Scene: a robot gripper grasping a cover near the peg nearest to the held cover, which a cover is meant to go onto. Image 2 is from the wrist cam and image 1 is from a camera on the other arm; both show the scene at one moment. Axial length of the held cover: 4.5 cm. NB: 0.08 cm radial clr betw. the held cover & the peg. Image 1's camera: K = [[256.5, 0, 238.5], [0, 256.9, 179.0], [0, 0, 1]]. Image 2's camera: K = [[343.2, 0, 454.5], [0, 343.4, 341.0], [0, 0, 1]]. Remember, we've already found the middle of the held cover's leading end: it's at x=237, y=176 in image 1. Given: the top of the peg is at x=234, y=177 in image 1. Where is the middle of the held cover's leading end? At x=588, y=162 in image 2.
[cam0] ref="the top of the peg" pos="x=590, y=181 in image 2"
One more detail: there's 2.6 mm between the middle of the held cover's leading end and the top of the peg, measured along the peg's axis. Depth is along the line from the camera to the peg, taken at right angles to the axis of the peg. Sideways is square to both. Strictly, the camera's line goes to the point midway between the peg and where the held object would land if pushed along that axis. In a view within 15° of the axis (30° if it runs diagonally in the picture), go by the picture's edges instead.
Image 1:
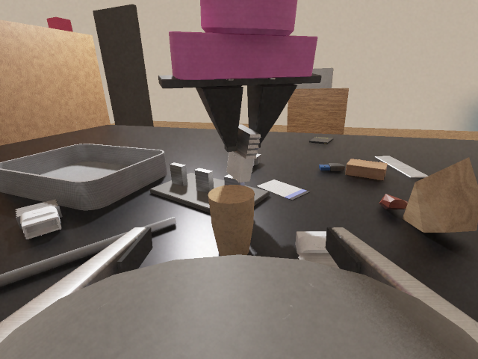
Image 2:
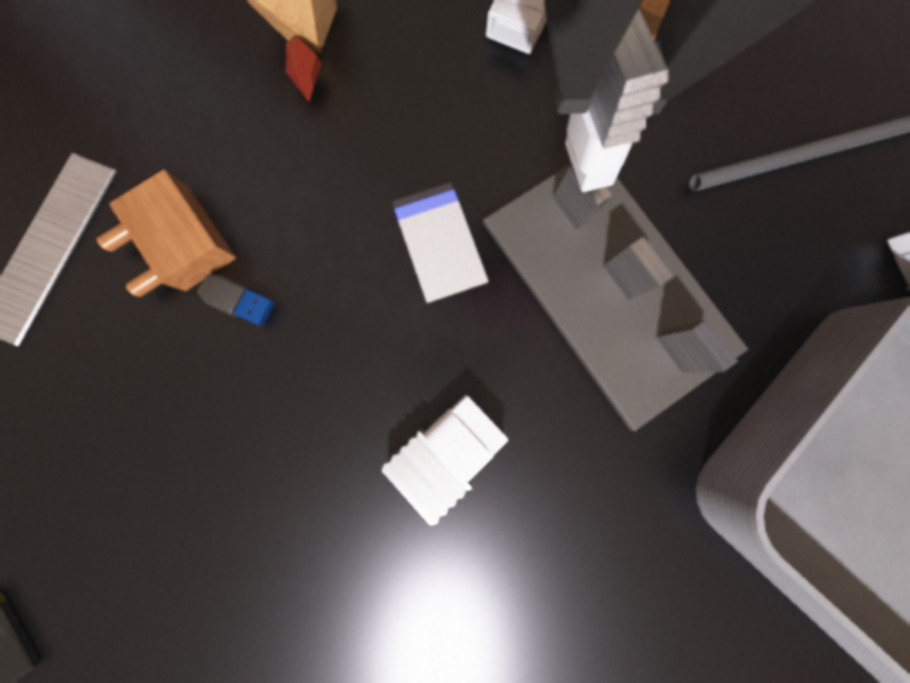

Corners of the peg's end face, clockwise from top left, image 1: x=224, y=176, x=228, y=174, x=244, y=178, x=240, y=180
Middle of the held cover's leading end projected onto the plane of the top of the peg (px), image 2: x=586, y=167
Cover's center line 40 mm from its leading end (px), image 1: x=244, y=134
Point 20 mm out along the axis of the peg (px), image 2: x=614, y=147
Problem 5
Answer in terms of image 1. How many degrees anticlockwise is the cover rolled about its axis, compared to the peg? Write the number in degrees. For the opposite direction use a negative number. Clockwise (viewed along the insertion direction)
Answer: -23
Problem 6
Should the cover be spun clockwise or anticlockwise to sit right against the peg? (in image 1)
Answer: anticlockwise
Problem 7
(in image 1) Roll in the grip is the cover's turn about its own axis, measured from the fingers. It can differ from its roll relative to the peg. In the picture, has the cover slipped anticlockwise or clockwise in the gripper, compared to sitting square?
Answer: anticlockwise
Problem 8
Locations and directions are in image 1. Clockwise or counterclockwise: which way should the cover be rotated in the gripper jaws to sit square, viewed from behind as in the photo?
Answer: Clockwise
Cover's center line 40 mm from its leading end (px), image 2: x=623, y=56
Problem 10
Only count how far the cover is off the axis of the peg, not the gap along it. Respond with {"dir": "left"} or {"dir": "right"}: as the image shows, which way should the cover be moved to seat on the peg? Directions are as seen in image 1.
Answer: {"dir": "left"}
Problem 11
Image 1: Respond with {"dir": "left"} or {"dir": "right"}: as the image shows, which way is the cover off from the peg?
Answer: {"dir": "right"}
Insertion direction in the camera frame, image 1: [0.03, 0.93, 0.36]
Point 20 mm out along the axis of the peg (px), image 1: x=233, y=157
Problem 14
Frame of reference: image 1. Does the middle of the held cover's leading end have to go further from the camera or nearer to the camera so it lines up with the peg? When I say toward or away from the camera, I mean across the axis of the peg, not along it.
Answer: Further
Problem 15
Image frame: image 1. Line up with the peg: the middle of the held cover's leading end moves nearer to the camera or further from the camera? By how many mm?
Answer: Further, 5 mm
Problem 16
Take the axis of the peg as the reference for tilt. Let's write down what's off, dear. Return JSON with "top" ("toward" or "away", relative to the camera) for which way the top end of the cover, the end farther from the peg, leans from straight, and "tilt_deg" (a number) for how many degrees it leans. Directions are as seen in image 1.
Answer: {"top": "toward", "tilt_deg": 5}
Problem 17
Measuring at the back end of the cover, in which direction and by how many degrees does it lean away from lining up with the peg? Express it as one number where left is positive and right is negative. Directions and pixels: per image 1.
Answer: -10°
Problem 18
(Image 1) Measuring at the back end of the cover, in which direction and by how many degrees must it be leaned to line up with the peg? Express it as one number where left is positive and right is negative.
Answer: +10°
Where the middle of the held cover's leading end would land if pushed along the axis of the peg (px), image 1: x=237, y=179
